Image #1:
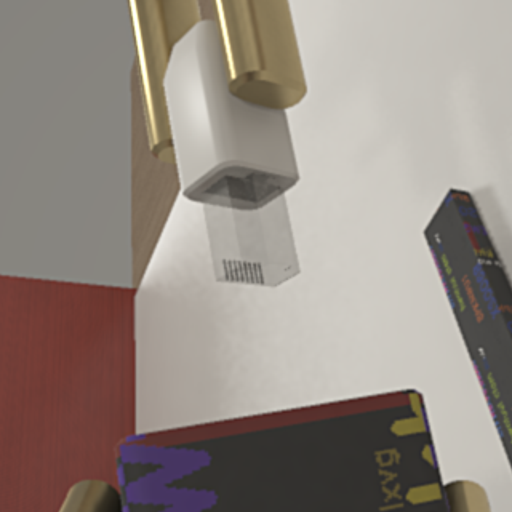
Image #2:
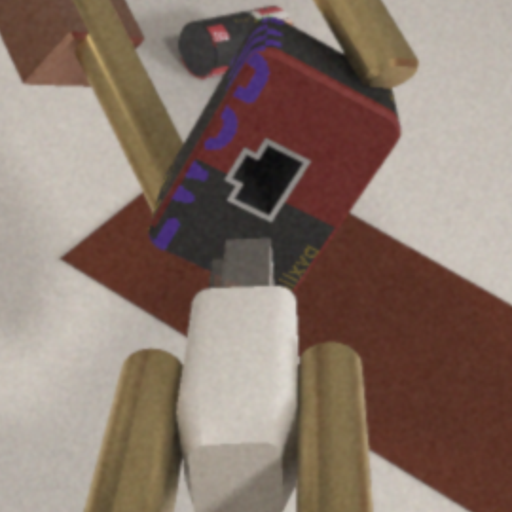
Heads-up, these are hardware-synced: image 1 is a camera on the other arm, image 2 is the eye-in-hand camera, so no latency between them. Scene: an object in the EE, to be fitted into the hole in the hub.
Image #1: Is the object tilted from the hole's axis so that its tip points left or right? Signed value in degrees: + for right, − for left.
0
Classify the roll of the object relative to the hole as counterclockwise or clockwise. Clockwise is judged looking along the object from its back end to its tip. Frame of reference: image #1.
Counterclockwise
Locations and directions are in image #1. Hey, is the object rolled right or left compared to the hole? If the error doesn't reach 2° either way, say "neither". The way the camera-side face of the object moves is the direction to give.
Right
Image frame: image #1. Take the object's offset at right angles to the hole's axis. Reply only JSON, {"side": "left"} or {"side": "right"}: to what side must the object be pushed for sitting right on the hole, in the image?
{"side": "left"}
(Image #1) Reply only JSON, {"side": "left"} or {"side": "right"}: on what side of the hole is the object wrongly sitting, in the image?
{"side": "right"}
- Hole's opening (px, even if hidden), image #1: (262, 426)
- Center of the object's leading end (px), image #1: (259, 277)
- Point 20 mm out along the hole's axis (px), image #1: (239, 298)
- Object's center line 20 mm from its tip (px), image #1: (237, 161)
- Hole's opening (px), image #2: (268, 180)
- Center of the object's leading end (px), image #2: (250, 270)
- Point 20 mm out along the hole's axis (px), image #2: (264, 244)
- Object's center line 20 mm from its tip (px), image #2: (245, 357)
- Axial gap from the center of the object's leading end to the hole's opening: 22.8 mm
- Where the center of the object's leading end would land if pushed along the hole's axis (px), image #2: (257, 196)
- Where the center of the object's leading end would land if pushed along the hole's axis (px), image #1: (286, 422)
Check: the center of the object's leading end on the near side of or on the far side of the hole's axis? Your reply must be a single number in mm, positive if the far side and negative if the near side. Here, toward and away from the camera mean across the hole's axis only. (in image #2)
3.1
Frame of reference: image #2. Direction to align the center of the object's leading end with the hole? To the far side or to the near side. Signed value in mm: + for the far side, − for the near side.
-3.1
